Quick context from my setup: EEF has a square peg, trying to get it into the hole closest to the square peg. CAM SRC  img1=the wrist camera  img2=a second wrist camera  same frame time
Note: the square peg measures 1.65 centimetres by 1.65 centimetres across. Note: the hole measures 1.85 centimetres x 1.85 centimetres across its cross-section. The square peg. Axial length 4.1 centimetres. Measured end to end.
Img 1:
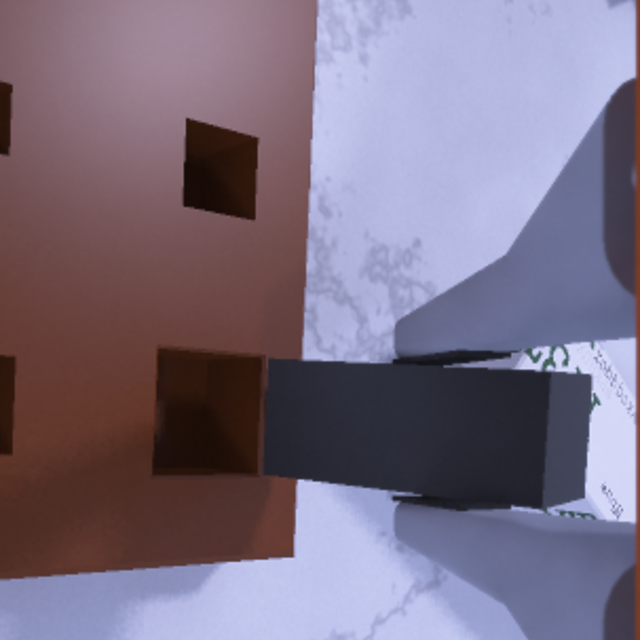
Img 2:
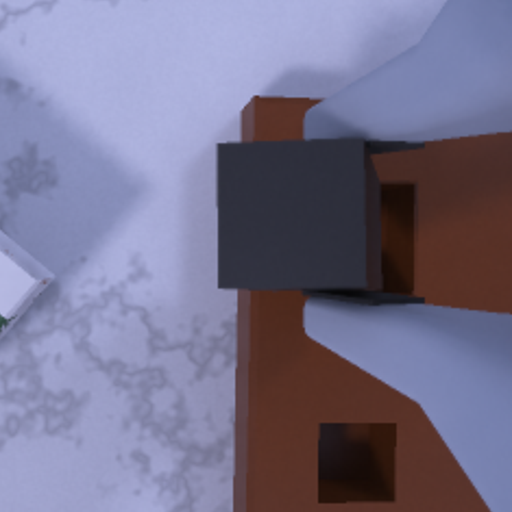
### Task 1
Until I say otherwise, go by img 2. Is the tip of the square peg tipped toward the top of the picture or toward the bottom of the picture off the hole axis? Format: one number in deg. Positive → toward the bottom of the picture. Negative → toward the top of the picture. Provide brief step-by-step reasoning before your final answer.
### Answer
Tip at (326, 236)
30 mm back along its center line: (302, 221)
If it were straight, that would be at (380, 230)
The difference has a component of 9.5 px toward the top of the picture
At about 8.18 px/mm, that's 9.5 / 8.18 = 1.2 mm
Its rear end leans asin(1.2 / 30) = 2° that way, so its tip points toward the bottom of the picture
Final answer: +2
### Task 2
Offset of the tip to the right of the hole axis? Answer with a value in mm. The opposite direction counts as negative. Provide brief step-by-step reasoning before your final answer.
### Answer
Tip at (326, 236), hole at (360, 237)
Gap along the axis ≈ 11.0 mm
Pushed straight in, it lands at (311, 238)
Its miss has a component of 48.8 px to the left
Scale that way ≈ 5.96 px/mm
Offset = 48.8 / 5.96 = 8.2 mm
Final answer: -8.2
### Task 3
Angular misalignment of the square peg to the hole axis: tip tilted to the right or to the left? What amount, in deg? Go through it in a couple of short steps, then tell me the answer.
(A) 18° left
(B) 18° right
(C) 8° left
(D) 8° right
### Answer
Tip at (326, 236)
30 mm back along its center line: (302, 221)
If it were straight, that would be at (380, 230)
The difference has a component of 74.8 px to the left
At about 8.03 px/mm, that's 74.8 / 8.03 = 9.3 mm
Its rear end leans asin(9.3 / 30) = 18° that way, so its tip points to the right
Final answer: B
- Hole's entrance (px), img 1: (211, 414)
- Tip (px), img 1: (298, 416)
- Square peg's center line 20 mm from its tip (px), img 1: (418, 426)
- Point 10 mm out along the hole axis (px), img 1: (249, 415)
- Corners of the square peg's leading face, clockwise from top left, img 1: (268, 358), (330, 362), (325, 468), (262, 474)
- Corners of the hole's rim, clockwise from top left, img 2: (306, 180), (415, 183), (414, 294), (304, 293)
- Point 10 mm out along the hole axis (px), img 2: (376, 236)
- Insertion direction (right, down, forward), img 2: [-0.14, 0.04, 0.99]
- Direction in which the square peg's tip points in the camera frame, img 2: [0.18, 0.08, 0.98]
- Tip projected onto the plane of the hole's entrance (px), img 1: (255, 414)
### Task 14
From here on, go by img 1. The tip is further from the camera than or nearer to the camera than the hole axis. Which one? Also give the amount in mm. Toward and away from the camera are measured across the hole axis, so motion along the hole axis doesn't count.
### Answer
8.2 mm further
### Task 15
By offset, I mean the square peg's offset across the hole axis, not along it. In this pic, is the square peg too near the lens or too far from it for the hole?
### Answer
Too far
